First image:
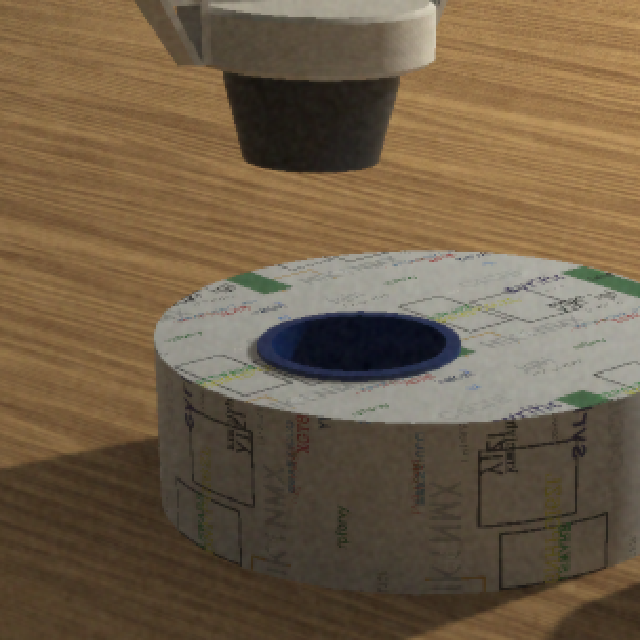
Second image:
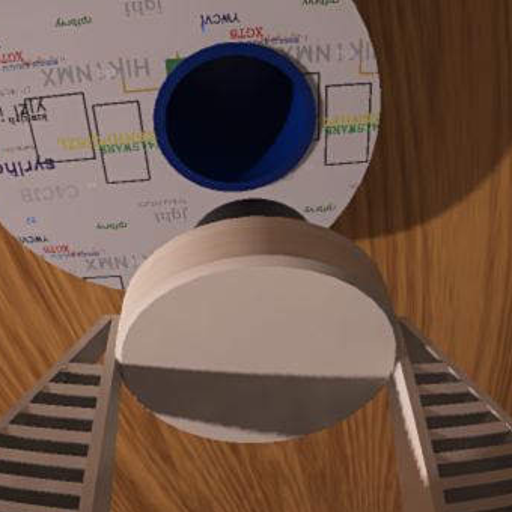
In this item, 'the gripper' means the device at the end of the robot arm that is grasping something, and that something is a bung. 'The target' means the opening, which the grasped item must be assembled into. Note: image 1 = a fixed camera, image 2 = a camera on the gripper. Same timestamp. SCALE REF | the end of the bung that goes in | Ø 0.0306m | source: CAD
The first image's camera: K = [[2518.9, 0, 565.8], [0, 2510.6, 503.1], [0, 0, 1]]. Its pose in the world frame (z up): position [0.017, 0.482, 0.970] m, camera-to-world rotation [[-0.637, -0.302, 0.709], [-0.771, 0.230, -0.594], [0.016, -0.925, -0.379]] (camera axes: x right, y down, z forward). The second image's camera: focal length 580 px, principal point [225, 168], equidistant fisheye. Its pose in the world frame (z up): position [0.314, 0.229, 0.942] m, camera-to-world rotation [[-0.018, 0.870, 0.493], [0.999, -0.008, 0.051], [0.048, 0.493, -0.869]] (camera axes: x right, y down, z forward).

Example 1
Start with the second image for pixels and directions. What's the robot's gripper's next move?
Tilt the bung's back end 2.9° to the right, pivoting on its leading end. Move the bung 12 mm nearer to the camera. Then guide it straight in.
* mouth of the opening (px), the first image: [359, 342]
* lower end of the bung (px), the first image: [311, 158]
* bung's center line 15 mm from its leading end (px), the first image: [311, 73]
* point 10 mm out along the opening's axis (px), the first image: [358, 288]
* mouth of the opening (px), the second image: [235, 122]
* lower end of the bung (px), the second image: [252, 252]
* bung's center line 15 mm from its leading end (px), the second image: [255, 309]
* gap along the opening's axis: 31 mm
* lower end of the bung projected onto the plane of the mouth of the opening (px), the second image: [240, 168]
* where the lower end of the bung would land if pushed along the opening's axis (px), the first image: [315, 327]
